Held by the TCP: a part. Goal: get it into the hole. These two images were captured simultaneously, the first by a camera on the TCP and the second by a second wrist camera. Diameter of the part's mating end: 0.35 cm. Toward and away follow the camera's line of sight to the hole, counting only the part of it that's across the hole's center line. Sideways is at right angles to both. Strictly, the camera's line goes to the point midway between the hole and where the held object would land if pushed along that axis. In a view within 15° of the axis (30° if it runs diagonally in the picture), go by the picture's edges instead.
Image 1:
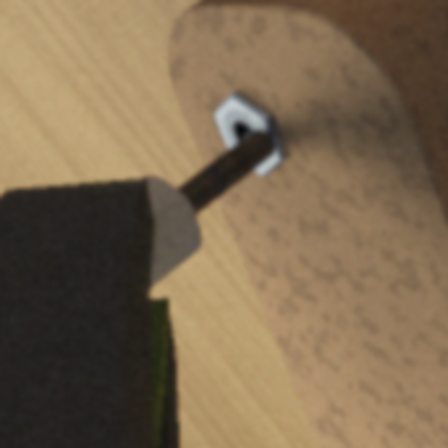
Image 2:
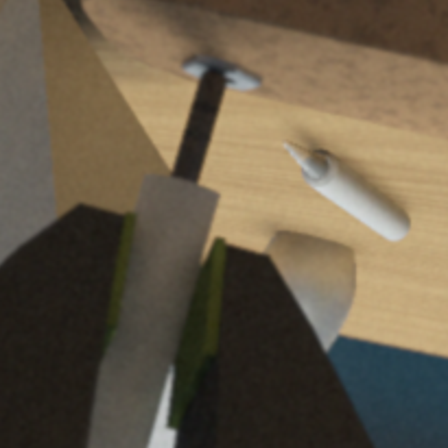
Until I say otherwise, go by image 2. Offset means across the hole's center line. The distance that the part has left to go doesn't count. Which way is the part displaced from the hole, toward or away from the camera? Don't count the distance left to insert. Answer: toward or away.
toward
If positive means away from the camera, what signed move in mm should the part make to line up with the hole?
+3 mm
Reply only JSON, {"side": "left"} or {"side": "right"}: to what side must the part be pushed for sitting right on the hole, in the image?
{"side": "right"}
